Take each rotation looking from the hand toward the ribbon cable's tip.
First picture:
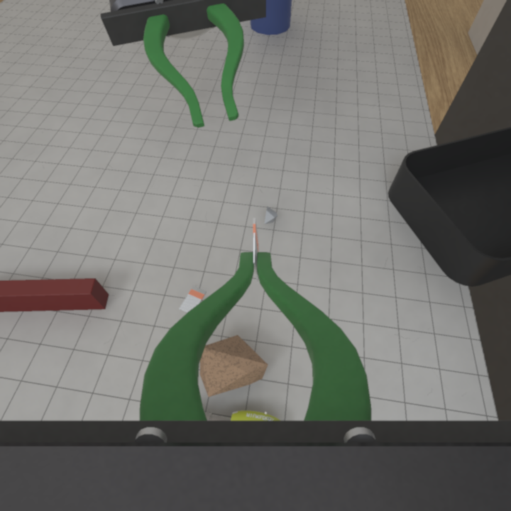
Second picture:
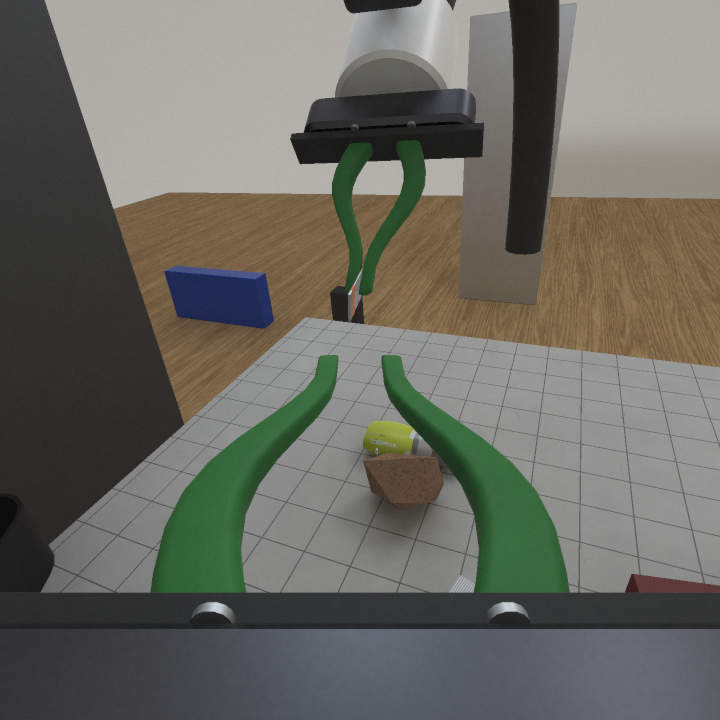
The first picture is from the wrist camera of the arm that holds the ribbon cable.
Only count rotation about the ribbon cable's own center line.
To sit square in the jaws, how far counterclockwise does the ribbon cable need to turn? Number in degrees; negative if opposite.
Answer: -6
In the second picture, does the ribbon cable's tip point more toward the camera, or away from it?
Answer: Toward
